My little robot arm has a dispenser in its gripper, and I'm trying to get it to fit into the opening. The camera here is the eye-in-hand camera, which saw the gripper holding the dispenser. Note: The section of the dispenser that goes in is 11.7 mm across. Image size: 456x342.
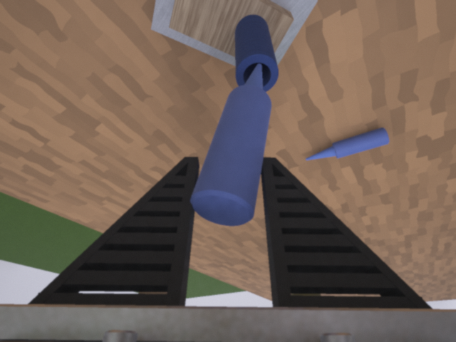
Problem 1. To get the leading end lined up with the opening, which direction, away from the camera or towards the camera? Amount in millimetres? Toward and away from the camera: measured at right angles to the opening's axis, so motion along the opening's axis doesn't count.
Away, 5 mm
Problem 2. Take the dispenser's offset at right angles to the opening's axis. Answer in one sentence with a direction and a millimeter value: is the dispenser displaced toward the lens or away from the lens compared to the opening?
It is displaced 5 mm toward the lens.
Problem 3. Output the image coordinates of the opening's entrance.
[257, 76]
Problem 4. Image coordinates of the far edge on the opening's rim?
[258, 88]
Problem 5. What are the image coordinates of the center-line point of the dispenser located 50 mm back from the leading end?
[241, 135]
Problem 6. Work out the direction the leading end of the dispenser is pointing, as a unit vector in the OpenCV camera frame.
[0.21, -0.77, 0.61]
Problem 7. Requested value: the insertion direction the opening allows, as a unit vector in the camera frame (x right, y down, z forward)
[0.01, -0.78, 0.62]
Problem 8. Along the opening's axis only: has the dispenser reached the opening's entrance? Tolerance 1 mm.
Yes
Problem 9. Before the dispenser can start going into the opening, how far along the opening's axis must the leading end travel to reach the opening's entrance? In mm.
0 mm
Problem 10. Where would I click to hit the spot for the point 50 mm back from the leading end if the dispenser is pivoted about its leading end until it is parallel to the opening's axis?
[269, 137]
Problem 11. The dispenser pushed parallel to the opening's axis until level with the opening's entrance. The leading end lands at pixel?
[259, 65]
